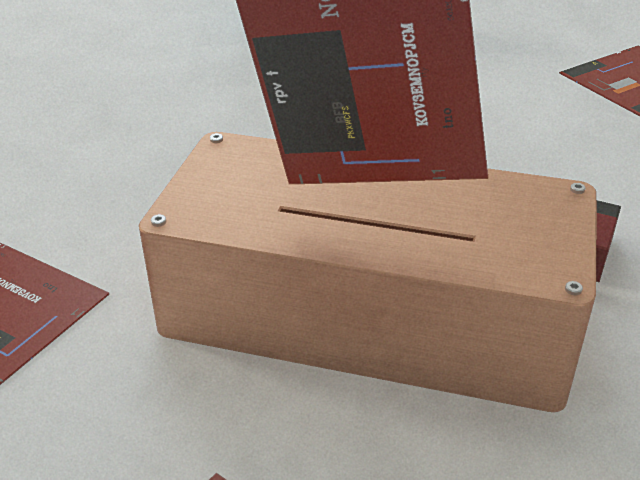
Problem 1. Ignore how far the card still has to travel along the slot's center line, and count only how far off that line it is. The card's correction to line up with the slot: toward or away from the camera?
Away
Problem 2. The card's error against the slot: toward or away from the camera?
Toward
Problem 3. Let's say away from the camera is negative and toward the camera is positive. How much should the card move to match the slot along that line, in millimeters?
-2.8 mm
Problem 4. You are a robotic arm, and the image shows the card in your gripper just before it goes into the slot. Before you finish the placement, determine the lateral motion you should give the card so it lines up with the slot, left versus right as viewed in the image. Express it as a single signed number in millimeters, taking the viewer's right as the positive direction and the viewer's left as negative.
-2.3 mm
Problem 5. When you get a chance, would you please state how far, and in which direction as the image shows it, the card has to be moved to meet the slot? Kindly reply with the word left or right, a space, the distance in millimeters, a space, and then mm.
left 2.3 mm
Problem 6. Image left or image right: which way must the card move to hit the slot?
Image left
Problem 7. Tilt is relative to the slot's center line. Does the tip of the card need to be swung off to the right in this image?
No.
